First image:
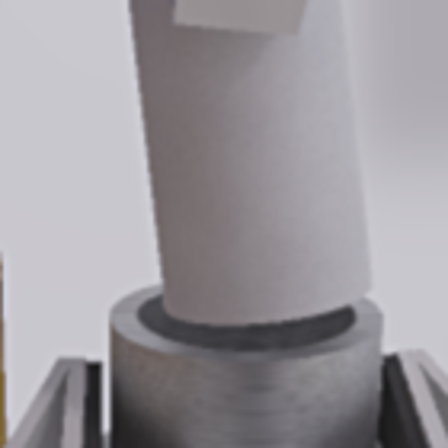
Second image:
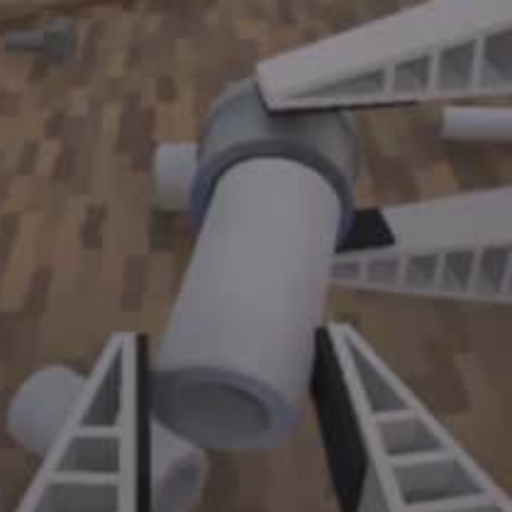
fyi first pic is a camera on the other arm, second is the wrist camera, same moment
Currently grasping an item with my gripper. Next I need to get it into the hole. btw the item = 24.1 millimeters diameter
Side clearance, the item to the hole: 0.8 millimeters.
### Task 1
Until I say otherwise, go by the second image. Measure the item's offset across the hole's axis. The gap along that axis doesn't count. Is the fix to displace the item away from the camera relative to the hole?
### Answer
Yes
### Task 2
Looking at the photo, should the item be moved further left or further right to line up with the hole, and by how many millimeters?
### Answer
Further left, 1.0 mm
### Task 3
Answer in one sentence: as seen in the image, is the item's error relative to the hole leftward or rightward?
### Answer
Its error is rightward.
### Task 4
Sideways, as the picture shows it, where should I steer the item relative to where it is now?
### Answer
Further left
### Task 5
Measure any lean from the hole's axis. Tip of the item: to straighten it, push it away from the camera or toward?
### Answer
Away
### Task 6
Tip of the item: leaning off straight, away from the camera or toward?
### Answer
Toward
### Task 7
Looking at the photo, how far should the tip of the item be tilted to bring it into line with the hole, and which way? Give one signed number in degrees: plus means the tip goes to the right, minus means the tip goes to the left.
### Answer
-4°
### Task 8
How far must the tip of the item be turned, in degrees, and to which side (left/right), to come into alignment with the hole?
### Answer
4 degrees, left
